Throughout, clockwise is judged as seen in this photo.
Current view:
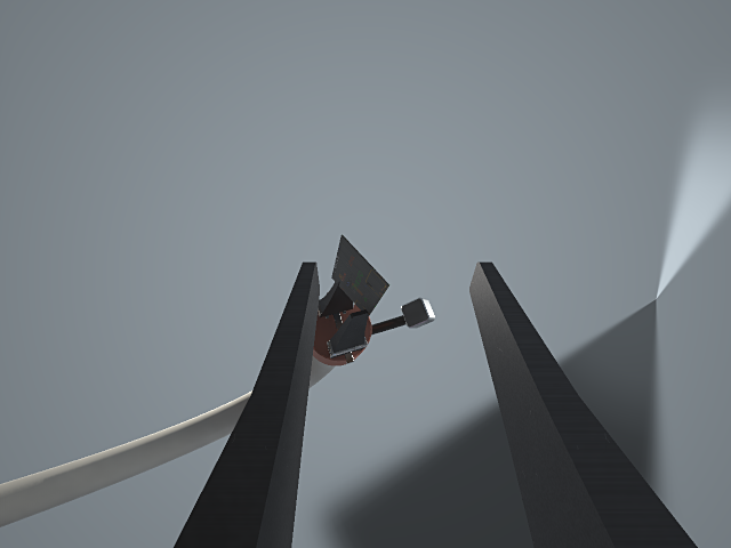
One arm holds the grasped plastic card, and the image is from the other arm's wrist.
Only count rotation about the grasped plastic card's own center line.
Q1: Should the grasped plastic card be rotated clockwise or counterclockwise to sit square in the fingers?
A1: Clockwise
